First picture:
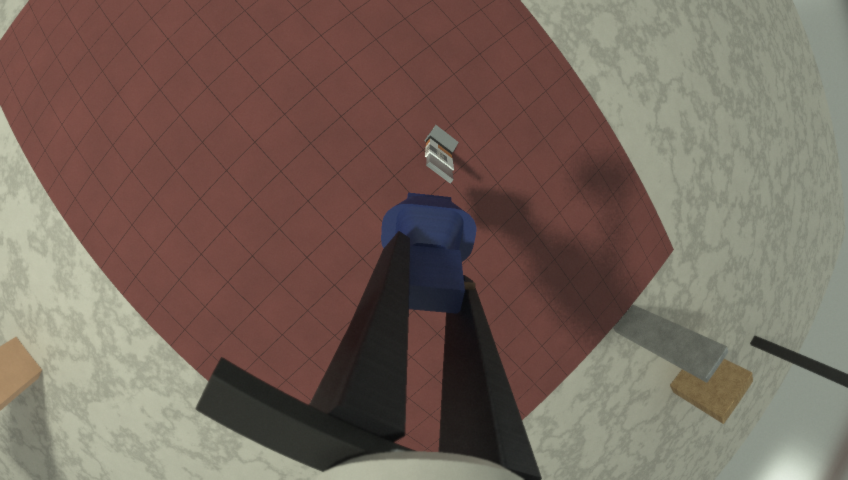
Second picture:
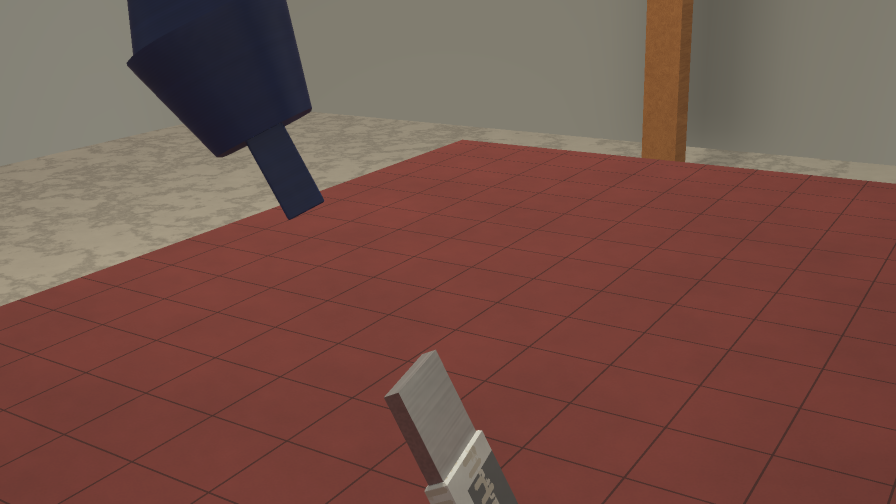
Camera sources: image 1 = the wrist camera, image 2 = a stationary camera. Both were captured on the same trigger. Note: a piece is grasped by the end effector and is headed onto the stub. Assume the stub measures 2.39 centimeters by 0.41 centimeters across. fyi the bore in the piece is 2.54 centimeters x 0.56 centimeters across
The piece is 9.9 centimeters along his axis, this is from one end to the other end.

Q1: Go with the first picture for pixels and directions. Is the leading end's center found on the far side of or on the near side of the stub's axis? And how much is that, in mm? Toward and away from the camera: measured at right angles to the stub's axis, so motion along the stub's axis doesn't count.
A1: 3.7 mm to the far side
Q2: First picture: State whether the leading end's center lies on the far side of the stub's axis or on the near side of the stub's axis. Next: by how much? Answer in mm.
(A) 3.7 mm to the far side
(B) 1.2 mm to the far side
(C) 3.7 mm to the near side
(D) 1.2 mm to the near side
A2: A
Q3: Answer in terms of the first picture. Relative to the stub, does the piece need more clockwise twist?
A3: Yes.
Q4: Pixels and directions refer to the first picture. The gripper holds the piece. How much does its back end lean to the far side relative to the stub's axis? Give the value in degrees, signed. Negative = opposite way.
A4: 2
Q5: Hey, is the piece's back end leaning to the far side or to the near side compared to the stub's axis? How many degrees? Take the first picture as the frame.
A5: 2 deg to the far side
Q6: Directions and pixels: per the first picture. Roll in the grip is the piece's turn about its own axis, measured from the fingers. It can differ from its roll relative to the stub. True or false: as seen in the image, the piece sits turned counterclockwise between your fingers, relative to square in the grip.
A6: True
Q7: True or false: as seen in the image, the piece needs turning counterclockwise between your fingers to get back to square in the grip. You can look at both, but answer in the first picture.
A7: False
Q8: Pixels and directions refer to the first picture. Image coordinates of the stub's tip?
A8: (439, 172)
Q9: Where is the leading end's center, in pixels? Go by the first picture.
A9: (429, 200)
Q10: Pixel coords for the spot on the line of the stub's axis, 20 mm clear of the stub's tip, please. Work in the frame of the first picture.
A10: (440, 181)
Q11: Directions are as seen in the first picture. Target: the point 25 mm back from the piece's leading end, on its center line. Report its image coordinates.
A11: (428, 218)
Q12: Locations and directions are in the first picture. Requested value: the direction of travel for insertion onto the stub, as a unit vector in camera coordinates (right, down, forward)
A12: [0.03, -0.48, 0.88]
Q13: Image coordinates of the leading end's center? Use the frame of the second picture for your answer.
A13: (306, 207)
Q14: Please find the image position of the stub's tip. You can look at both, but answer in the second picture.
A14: (410, 372)
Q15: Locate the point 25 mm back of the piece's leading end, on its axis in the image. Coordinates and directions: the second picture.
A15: (254, 113)
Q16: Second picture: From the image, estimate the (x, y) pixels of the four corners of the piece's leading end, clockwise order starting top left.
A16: (290, 212), (322, 196), (325, 201), (288, 220)
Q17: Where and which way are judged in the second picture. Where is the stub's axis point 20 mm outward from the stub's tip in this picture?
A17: (373, 298)
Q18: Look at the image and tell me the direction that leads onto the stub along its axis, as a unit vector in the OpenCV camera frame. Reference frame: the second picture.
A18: [0.43, 0.89, 0.15]
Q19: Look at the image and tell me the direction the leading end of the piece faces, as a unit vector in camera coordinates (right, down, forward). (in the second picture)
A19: [0.46, 0.87, 0.16]
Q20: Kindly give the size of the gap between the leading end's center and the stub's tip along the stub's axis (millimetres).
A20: 45.5
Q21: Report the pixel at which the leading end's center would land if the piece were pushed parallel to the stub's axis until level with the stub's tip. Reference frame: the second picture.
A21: (390, 374)
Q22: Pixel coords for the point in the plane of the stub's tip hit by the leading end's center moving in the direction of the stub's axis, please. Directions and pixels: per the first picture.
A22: (429, 177)
